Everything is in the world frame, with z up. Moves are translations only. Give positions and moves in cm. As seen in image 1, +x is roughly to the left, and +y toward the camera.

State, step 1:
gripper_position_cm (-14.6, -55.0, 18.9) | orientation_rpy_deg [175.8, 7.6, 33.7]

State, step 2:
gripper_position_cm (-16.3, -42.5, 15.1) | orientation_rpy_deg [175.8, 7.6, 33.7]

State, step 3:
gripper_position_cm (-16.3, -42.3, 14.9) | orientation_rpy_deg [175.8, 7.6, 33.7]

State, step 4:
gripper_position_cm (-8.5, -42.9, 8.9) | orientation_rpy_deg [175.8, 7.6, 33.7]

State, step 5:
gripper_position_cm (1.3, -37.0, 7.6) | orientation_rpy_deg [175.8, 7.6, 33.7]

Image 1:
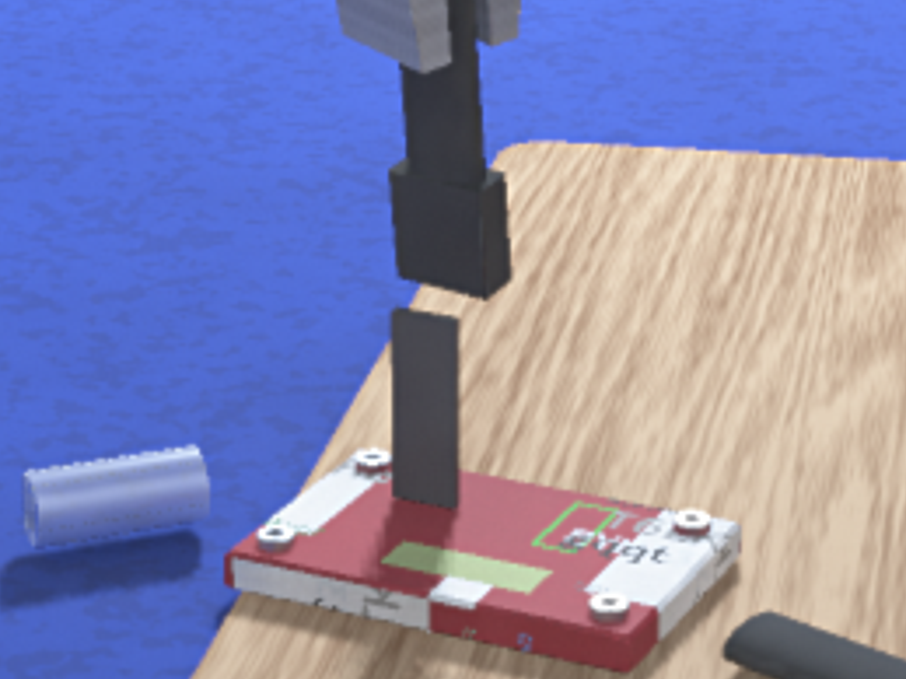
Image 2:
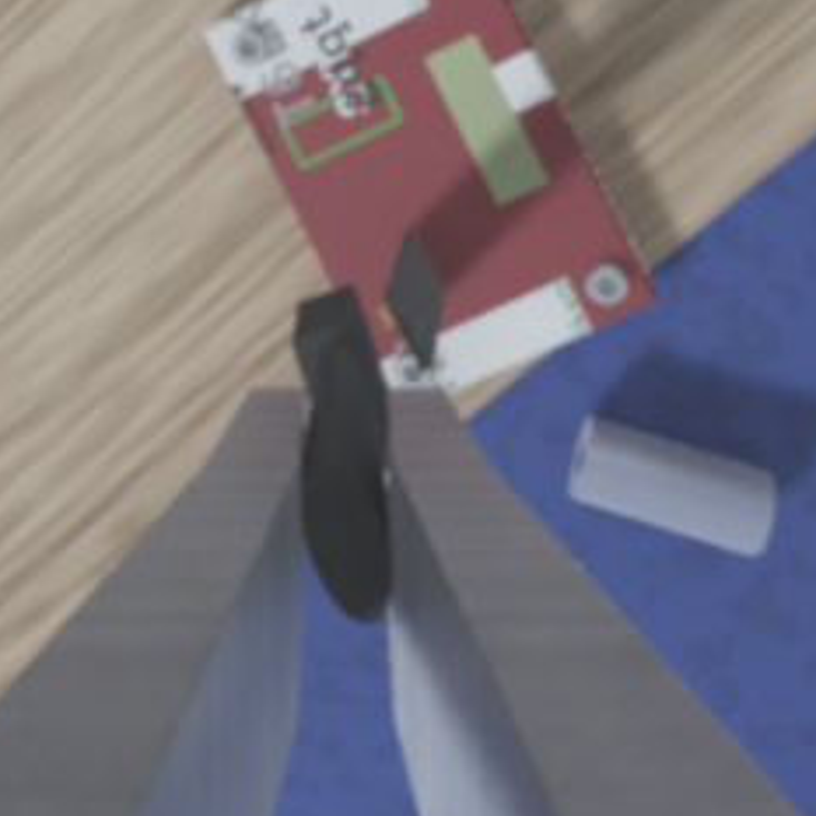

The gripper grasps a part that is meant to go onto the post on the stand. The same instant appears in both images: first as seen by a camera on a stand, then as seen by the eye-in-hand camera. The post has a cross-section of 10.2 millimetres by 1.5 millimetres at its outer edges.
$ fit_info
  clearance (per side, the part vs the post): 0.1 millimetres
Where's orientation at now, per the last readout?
[175.8, 7.6, 33.7]

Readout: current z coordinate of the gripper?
7.6
